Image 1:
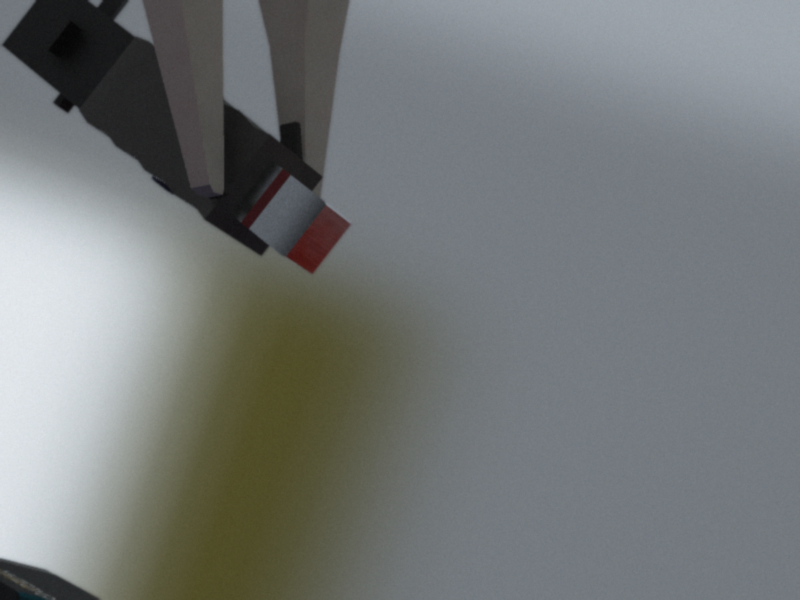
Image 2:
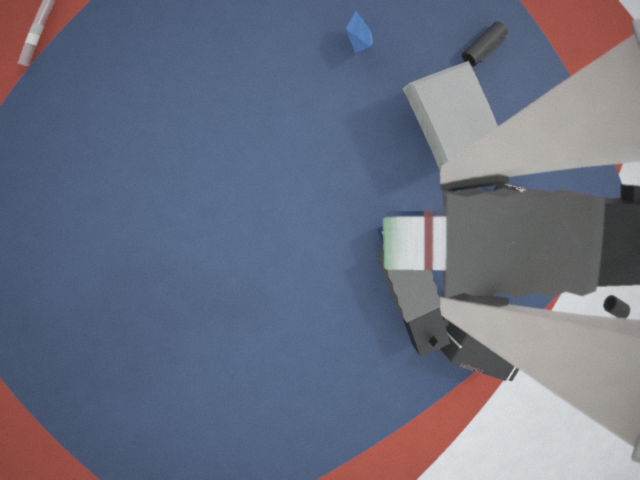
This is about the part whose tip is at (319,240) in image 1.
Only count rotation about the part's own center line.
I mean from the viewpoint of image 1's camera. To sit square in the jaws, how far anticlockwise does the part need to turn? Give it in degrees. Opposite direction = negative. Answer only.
11.1
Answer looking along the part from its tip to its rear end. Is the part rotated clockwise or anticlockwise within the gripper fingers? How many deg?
clockwise, 11.1 degrees
